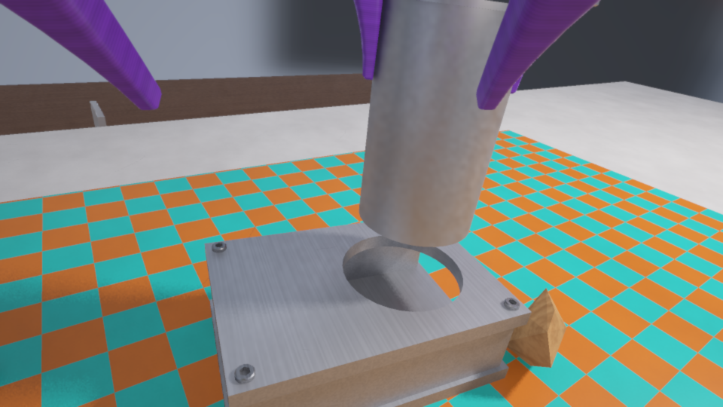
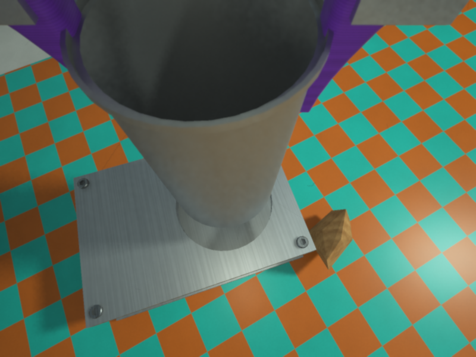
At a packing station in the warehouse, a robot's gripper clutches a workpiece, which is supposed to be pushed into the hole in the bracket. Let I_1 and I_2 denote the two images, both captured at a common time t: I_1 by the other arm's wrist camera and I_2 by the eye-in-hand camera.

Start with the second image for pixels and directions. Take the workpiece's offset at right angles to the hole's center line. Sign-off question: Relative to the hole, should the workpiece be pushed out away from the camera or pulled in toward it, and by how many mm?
In toward the camera, 2.7 mm

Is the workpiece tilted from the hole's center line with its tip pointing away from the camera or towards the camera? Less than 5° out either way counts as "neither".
neither

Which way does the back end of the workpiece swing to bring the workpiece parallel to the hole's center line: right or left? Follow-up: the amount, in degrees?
Left, 1°

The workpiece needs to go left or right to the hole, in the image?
Left

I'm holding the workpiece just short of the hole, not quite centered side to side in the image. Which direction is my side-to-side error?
Rightward.
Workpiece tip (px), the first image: [413, 216]
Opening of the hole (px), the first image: [402, 268]
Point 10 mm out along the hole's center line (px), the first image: [406, 249]
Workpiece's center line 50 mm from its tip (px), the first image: [438, 93]
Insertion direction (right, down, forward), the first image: [-0.11, 0.87, 0.47]
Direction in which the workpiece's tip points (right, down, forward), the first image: [-0.11, 0.88, 0.45]
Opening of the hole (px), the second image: [224, 201]
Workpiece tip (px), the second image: [223, 179]
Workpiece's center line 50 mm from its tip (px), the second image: [213, 111]
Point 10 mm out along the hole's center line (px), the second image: [222, 195]
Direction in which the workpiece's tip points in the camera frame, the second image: [0.00, 0.41, 0.91]
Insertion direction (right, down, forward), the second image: [0.01, 0.39, 0.92]
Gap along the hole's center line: 24.7 mm
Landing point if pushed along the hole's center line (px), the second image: [226, 195]
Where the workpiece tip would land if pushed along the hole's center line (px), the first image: [404, 264]
